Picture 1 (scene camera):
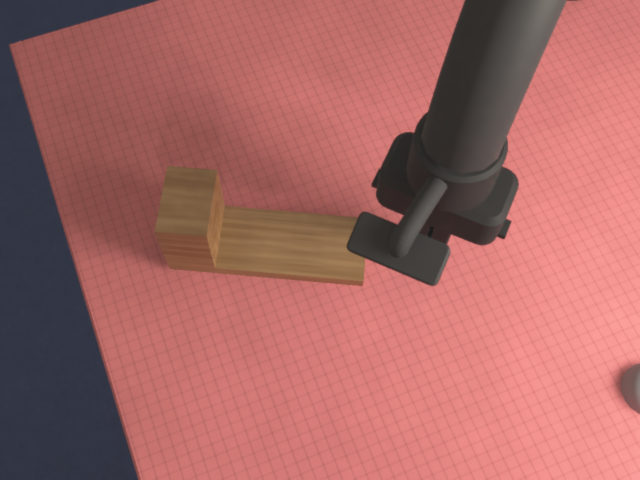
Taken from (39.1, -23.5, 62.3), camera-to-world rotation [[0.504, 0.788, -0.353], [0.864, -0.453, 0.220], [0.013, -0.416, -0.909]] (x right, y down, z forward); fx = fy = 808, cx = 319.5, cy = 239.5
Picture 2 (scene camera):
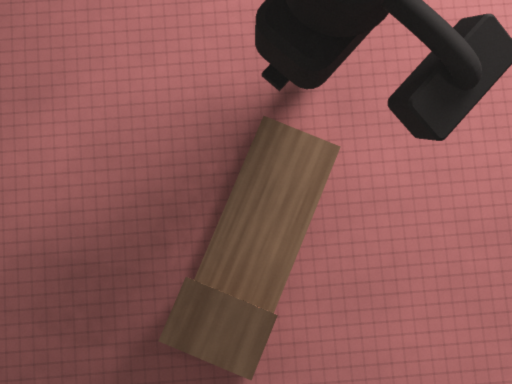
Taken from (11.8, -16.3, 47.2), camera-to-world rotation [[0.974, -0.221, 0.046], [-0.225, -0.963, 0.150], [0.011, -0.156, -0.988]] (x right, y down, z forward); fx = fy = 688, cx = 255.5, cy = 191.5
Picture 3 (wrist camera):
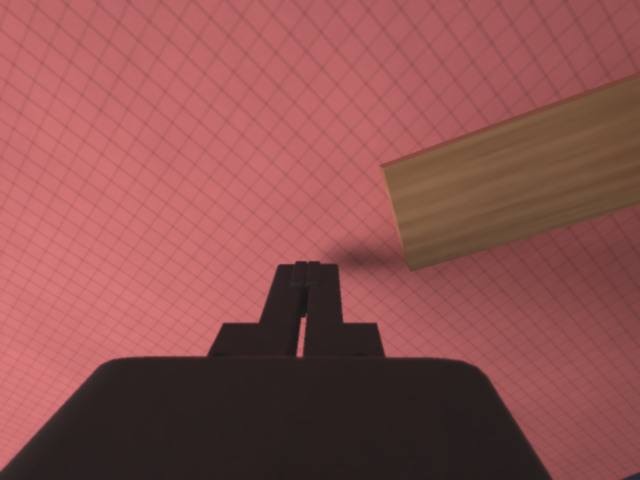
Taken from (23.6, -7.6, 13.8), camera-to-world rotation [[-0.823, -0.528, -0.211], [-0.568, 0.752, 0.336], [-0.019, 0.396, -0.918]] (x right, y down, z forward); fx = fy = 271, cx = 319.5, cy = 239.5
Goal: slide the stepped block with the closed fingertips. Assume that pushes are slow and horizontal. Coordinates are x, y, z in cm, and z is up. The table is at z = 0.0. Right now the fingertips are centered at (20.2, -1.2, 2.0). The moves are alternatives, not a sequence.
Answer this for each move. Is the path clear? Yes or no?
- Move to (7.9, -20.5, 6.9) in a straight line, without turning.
No
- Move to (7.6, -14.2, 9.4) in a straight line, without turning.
Yes
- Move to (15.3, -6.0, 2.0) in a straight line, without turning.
Yes
